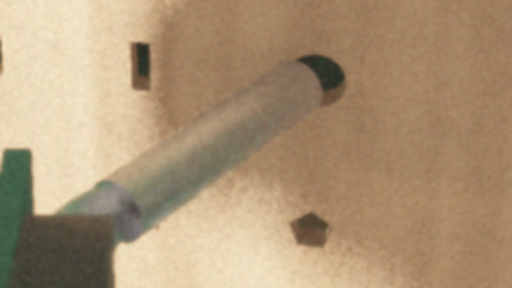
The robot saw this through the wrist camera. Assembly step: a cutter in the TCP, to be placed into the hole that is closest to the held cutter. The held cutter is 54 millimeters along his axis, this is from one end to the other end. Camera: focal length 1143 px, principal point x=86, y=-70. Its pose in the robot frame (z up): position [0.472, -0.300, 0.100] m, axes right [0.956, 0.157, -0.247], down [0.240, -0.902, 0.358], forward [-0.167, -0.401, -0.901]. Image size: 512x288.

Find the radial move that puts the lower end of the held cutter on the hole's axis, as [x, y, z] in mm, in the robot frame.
[1.3, 0.2, 0.0]
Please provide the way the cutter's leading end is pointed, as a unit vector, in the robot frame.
[0.45, 0.07, -0.89]
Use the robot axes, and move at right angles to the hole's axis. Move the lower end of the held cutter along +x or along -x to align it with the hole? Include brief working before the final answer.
Move right ≈ 1.3 mm, along [0.99, 0.10, 0.00]
Move farther from the camera ≈ -0.1 mm, along [0.10, -0.99, 0.00]
x: 1.3 × 0.99 + -0.1 × 0.1 = 1.3 mm
Final answer: +x
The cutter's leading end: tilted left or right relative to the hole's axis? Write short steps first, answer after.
Leading end at x=299, y=85
20 mm back along its center line: x=151, y=187
If it were straight, that would be at x=276, y=226
The difference has a component of 131.8 px left
At about 14.52 px/mm, that's 131.8 / 14.52 = 9.1 mm
Its rear end leans asin(9.1 / 20) = 27° that way, so its leading end points right
Final answer: right
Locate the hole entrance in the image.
x=316, y=80
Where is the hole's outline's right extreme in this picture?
x=346, y=86
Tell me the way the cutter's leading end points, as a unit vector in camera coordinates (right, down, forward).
[0.66, -0.27, 0.70]
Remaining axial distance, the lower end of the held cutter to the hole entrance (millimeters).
1.0 mm
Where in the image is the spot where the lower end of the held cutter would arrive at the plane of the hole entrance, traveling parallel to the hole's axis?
x=300, y=79
